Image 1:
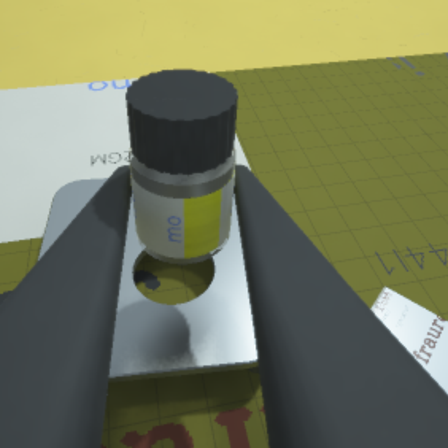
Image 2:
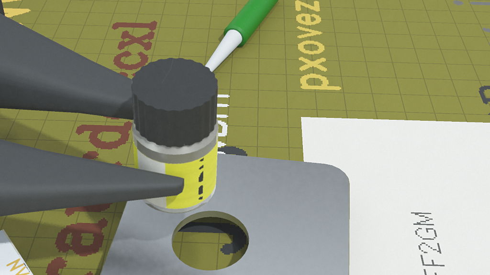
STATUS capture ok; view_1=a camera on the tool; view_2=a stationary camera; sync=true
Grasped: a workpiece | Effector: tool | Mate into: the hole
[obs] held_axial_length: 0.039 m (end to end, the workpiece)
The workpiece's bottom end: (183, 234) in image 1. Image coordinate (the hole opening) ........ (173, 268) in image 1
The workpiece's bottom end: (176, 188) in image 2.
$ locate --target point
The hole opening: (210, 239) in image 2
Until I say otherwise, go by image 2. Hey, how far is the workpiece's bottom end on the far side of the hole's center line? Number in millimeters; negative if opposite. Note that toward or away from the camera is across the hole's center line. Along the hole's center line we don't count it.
-1.1

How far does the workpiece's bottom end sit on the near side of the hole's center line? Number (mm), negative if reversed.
+1.1

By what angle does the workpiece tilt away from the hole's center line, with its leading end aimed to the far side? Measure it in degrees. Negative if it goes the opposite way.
+2.1

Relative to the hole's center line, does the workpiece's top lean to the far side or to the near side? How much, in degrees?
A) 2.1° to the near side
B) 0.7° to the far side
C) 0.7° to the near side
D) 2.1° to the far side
A

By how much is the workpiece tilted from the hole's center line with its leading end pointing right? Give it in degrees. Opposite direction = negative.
-2.3

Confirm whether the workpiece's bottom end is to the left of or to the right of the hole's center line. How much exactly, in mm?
9.5 mm left
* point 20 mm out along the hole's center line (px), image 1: (170, 222)
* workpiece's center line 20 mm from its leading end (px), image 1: (183, 169)
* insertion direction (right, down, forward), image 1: [-0.02, 0.76, 0.65]
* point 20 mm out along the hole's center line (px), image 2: (209, 195)
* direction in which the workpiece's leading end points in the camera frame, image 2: [-0.06, 0.73, 0.68]
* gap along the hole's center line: 25.1 mm
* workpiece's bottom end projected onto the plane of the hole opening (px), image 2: (180, 243)
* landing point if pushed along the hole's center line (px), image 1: (186, 293)

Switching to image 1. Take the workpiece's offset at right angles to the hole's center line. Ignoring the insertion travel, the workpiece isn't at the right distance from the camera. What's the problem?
It's too close to the camera.
